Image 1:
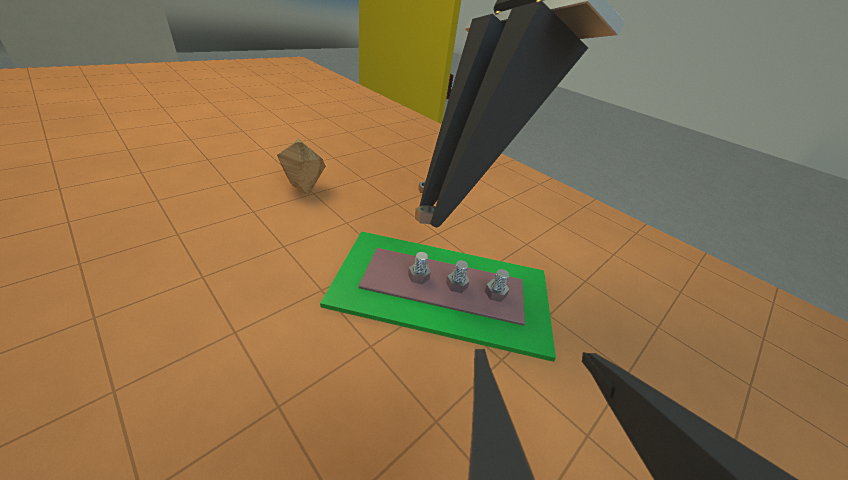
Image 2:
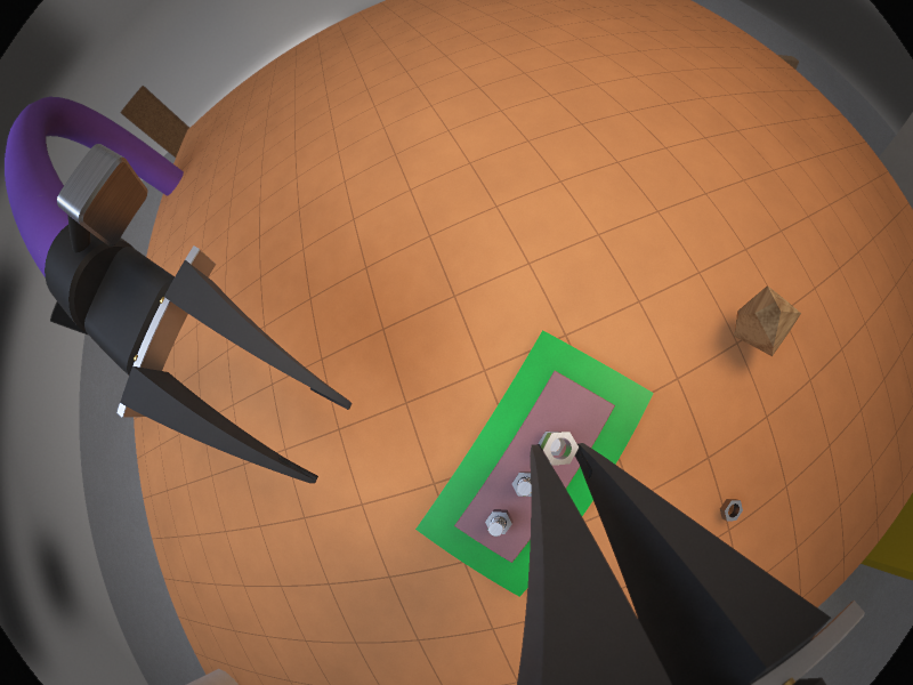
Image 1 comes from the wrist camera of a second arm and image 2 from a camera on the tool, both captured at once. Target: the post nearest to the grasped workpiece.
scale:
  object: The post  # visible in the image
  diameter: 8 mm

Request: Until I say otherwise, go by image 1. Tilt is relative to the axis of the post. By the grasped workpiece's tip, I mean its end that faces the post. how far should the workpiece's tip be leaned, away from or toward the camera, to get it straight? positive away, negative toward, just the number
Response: +13°

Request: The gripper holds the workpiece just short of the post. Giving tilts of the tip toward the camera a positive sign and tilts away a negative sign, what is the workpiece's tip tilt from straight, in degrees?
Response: +13°

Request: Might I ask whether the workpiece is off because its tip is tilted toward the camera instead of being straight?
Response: Yes
